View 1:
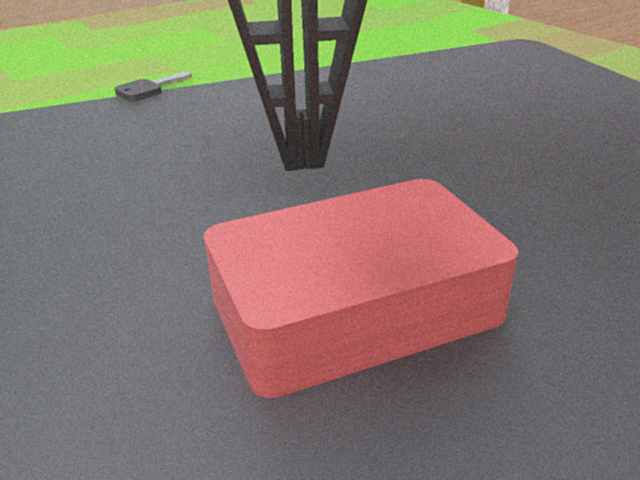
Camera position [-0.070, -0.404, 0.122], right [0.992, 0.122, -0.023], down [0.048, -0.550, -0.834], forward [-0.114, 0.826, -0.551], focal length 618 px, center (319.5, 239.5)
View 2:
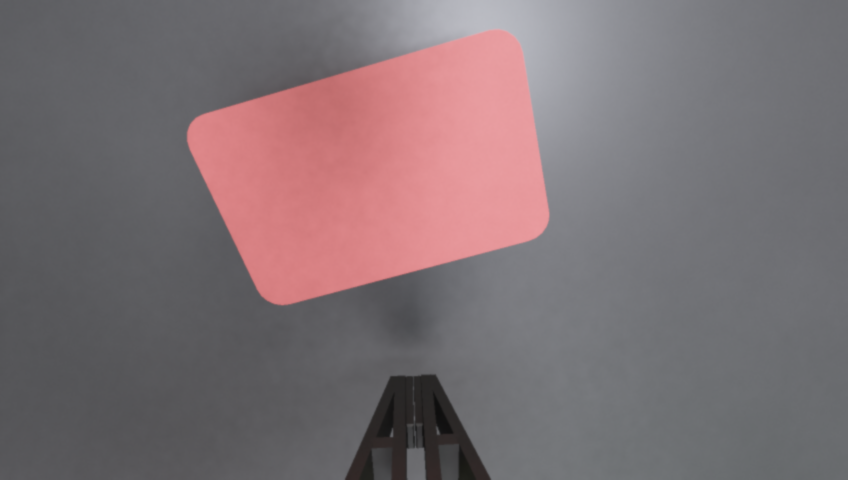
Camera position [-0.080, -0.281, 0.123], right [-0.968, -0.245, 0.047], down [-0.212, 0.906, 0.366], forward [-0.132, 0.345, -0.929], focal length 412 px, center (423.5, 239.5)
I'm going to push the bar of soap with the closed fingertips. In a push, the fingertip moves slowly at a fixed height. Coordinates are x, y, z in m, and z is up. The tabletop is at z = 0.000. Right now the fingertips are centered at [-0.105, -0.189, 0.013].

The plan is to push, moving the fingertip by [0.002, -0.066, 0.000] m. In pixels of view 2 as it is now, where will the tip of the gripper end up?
[464, 199]

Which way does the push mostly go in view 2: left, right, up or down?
up

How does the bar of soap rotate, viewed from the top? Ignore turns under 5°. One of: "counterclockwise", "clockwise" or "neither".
counterclockwise

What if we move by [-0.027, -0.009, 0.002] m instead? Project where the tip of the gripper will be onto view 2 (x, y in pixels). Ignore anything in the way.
[499, 384]
